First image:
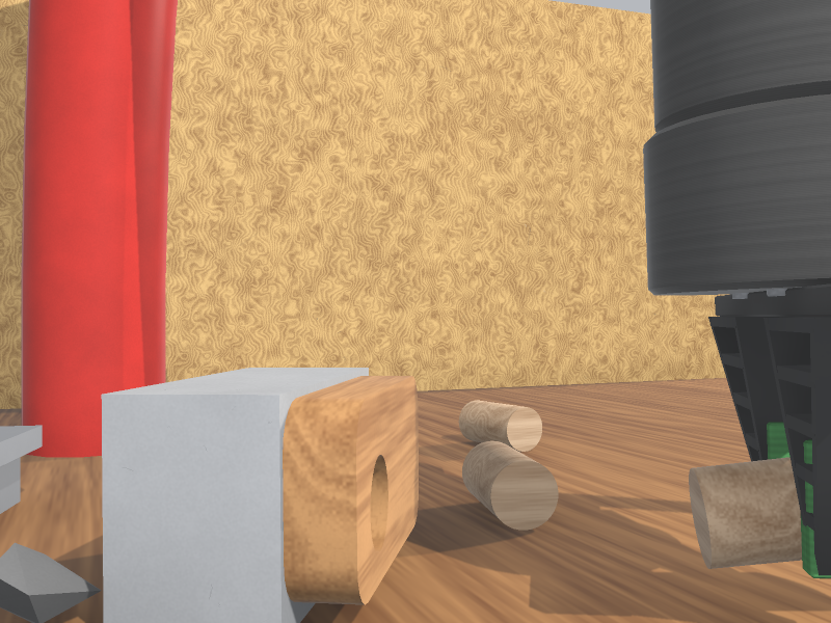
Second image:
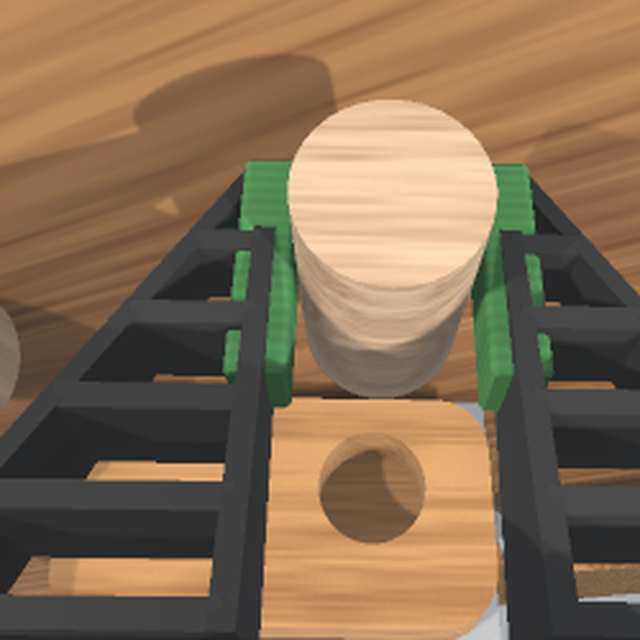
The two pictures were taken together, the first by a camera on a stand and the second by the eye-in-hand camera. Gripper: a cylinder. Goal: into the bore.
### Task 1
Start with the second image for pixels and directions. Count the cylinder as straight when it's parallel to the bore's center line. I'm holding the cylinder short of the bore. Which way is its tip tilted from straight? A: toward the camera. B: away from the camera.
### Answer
B
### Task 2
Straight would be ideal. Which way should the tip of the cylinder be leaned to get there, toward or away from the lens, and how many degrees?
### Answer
Toward the lens, 7°
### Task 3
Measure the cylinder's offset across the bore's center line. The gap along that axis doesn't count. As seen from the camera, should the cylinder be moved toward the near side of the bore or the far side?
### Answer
near
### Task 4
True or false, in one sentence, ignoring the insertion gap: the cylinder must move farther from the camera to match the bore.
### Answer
False, it must not move farther from the camera.
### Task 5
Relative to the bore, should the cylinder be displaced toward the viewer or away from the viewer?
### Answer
Toward the viewer
